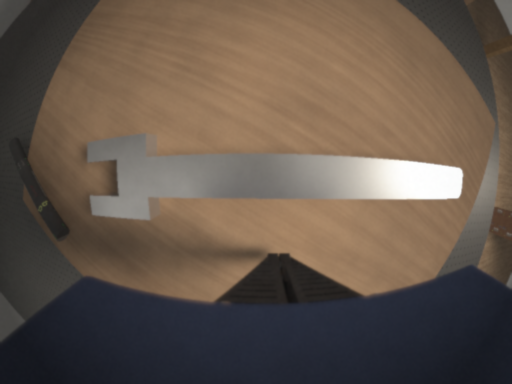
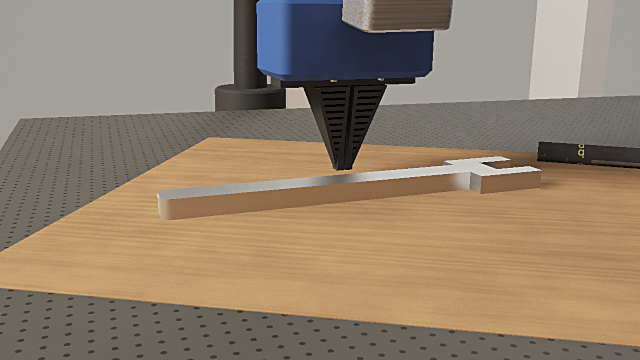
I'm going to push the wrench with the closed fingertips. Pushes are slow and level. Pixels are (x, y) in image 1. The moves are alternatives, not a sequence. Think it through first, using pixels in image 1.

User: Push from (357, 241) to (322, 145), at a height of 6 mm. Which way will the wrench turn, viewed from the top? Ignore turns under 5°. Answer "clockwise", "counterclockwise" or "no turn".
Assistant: Center of mass: (274, 175)
Looking along the push, its line passes 29 mm right of the center of mass.
Pushing on the right turns it counterclockwise.
Answer: counterclockwise

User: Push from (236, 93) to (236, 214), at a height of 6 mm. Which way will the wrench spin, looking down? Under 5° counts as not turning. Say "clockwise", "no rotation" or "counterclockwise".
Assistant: Center of mass: (274, 175)
Looking along the push, its line passes 19 mm right of the center of mass.
Pushing on the right turns it counterclockwise.
Answer: counterclockwise
